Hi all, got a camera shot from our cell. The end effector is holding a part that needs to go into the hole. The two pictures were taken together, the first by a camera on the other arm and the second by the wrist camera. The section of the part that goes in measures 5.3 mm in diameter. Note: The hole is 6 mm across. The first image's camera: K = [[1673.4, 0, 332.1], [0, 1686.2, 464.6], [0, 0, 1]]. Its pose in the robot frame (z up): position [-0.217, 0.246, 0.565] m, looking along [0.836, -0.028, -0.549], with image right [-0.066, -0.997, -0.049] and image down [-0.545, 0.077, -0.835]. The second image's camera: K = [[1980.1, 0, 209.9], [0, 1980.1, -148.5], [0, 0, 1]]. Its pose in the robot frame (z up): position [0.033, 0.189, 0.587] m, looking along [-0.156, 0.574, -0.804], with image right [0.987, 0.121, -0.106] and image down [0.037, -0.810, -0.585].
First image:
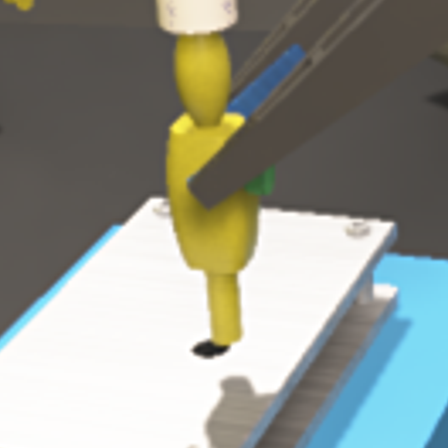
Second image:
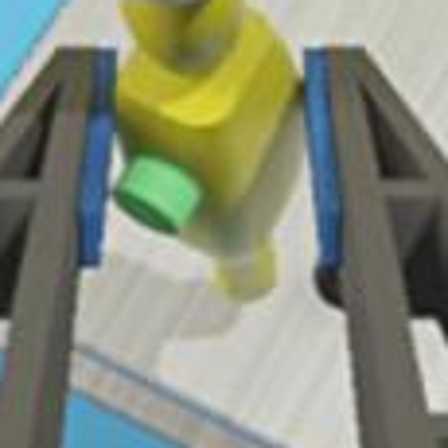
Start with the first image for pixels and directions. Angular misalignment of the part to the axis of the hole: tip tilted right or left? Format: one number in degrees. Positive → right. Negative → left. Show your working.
Tip at (227, 337)
50 mm back along its center line: (198, 21)
If it were straight, that would be at (197, 20)
The difference has a component of 0.4 px right
At about 7.19 px/mm, that's 0.4 / 7.19 = 0.1 mm
Its rear end leans asin(0.1 / 50) = 0° that way
=> 0
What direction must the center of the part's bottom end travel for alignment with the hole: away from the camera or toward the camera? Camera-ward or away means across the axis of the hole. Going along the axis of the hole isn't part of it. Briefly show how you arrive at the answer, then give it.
The first image: tip at (227, 337), hole at (210, 348)
The second image: tip at (247, 273), hole at (351, 275)
Let g be the gap along the axis, d the offset away from the first image's camera, and s the offset to the right in the first image
s ≈ 2.8 mm
In the first image it looks 1.5 mm out along the axis: 0.87 g + 0.48 d = 1.5
In the second image it looks -8.2 mm across the axis (right is positive): 0.99 d - 0.15 s = -8.2
Solving: g = 6.1 mm, d = -7.9 mm
=> Away
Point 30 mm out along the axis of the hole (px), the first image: (193, 174)
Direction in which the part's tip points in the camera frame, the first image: [0.05, 0.83, 0.55]
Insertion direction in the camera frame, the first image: [0.05, 0.83, 0.55]
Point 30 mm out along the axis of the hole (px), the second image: (330, 100)
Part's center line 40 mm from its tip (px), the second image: (186, 14)
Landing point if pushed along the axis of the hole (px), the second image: (253, 304)
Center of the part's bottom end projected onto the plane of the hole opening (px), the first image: (230, 371)
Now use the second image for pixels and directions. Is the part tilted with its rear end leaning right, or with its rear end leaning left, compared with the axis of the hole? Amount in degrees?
0 degrees
